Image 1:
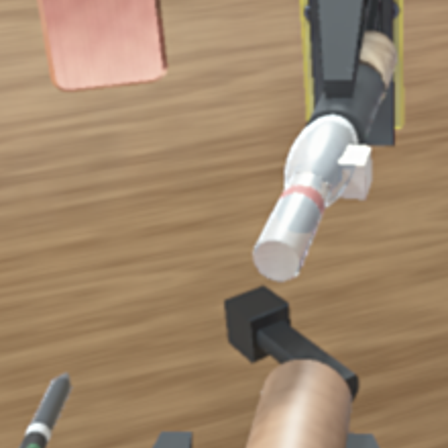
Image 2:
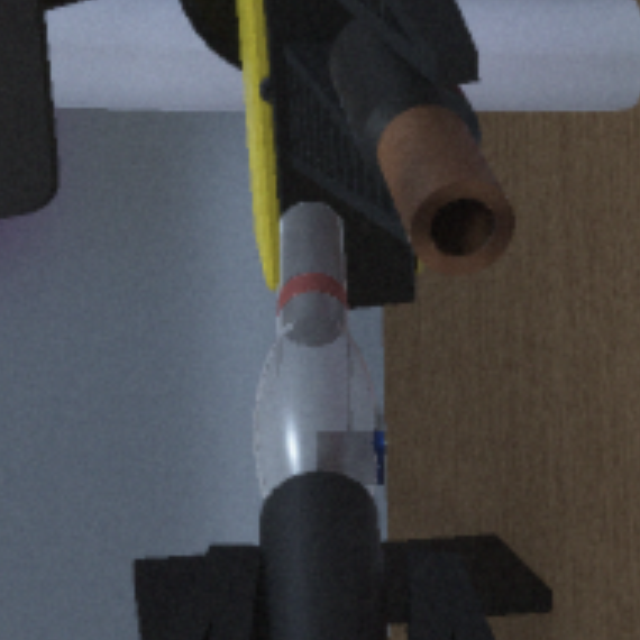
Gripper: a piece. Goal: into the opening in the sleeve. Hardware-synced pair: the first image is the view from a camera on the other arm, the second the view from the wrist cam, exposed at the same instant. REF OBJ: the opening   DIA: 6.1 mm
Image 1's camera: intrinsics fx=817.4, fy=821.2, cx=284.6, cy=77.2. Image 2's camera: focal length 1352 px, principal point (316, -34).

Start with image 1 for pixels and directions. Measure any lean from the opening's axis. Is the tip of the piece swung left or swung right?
It's swung left.
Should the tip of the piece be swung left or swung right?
It should be swung right.
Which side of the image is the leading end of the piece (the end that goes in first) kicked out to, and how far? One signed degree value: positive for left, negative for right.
5°
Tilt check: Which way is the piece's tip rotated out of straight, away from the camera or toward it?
The tip is rotated 8° away from the camera.
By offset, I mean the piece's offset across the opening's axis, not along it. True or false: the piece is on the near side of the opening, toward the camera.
True
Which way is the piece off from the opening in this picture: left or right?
left
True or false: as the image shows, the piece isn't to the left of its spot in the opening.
False
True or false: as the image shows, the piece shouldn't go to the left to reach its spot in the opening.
True
